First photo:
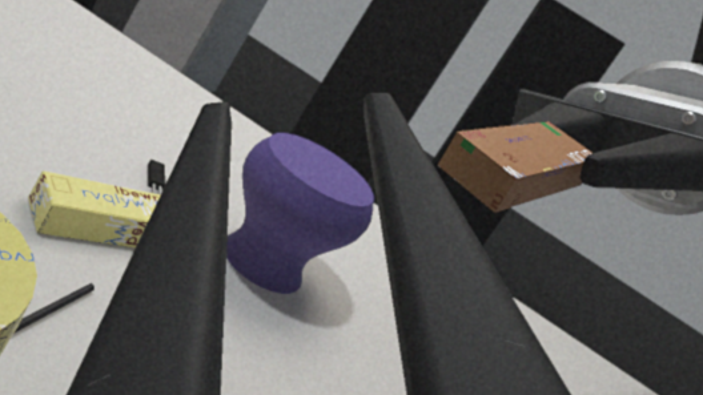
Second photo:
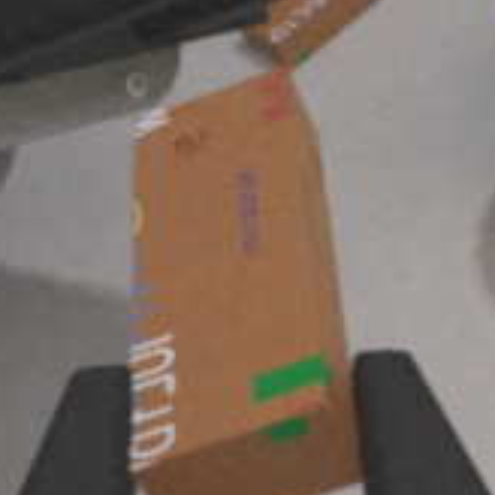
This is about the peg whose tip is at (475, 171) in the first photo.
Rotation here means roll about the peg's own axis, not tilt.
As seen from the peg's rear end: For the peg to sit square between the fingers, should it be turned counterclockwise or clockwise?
Clockwise
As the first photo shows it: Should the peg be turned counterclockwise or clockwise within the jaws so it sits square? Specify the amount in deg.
Counterclockwise, 20°
